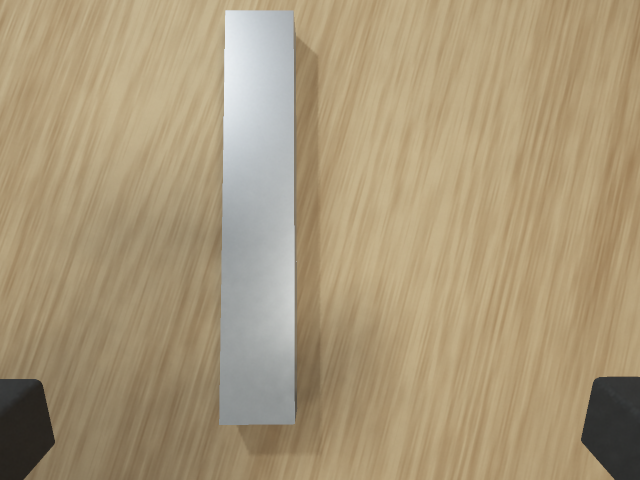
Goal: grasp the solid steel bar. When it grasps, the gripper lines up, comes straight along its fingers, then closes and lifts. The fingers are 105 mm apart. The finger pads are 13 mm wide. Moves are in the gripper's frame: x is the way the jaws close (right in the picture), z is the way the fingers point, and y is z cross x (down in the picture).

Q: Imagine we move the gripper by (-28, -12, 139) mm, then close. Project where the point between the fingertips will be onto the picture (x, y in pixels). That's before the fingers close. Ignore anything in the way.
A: (266, 216)

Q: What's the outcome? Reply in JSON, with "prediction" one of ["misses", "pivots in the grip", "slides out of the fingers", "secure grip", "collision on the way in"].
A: {"prediction": "secure grip"}
